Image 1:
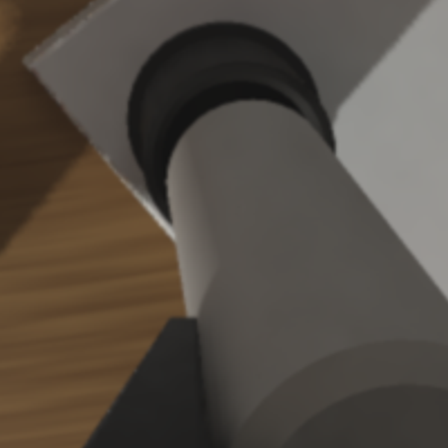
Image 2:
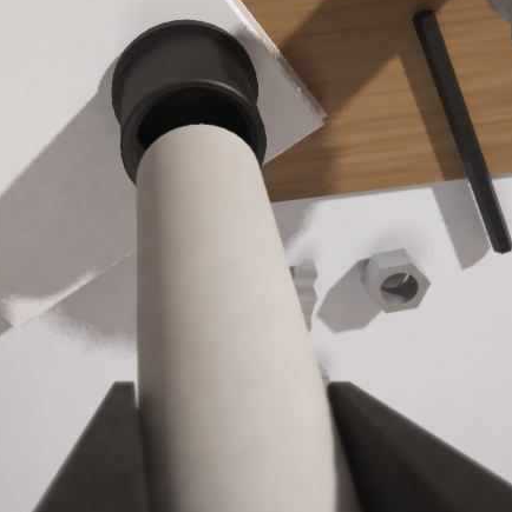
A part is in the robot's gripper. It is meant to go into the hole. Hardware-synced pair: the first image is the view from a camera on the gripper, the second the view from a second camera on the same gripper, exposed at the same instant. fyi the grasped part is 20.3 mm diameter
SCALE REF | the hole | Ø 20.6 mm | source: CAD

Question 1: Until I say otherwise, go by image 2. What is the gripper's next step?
It's lined up and straight, so slide it straight in.
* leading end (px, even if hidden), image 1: (248, 177)
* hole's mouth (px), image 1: (240, 158)
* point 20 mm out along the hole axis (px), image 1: (255, 197)
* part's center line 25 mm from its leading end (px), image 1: (274, 235)
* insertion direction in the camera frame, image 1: [-0.02, -0.08, 1.00]
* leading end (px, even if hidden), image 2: (197, 175)
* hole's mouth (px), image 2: (193, 147)
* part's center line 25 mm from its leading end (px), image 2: (209, 256)
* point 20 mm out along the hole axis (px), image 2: (202, 202)
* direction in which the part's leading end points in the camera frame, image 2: [0.03, -0.41, 0.91]
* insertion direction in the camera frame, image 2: [0.02, -0.41, 0.91]
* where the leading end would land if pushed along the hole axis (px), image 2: (192, 147)
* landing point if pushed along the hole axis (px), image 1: (240, 158)
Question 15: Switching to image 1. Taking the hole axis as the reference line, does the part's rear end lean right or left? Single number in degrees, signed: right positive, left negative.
0.4
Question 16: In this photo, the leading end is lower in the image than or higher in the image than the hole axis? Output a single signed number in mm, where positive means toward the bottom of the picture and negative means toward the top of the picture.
-0.1
